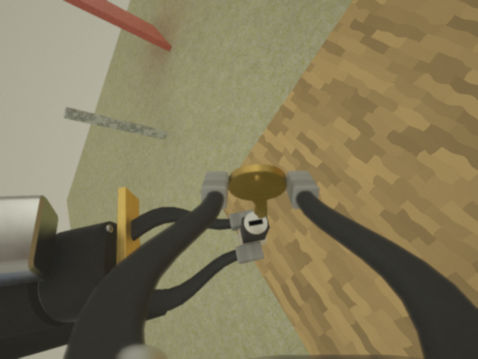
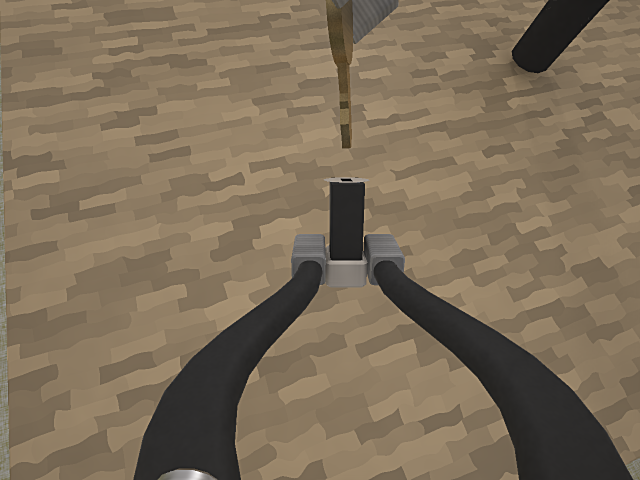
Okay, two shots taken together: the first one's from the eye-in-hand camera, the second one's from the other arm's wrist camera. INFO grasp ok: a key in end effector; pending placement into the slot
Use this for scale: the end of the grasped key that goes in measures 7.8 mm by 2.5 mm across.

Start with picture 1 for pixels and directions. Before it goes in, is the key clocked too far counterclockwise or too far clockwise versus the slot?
clockwise
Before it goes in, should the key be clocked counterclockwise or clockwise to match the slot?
counterclockwise
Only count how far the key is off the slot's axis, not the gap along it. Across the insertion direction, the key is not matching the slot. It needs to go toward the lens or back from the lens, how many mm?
Toward the lens, 0.8 mm.
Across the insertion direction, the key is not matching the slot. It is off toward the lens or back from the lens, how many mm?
Back from the lens, 0.8 mm.
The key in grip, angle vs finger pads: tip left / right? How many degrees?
right, 6°
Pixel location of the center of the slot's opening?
(255, 222)
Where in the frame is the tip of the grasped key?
(260, 216)
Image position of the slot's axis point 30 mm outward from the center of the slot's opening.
(261, 201)
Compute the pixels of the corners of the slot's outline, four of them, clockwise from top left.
(248, 221), (262, 218), (263, 223), (249, 226)
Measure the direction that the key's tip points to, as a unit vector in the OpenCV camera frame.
[0.11, 0.53, 0.84]
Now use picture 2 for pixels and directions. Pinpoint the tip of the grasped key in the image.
(346, 147)
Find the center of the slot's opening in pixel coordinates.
(346, 179)
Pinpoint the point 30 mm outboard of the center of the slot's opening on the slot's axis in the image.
(348, 71)
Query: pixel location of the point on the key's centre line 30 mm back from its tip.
(341, 32)
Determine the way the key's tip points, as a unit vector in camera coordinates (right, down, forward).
[0.07, 0.91, 0.40]
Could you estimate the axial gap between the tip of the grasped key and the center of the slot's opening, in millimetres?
9.4 mm
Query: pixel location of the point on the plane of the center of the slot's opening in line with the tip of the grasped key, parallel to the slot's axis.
(346, 179)
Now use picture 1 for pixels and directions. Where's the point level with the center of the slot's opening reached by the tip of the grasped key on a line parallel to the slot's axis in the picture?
(258, 222)
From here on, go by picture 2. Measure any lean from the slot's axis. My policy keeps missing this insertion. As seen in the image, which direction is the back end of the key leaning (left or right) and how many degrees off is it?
Left, 4 degrees
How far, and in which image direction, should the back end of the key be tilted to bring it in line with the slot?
4° to the right
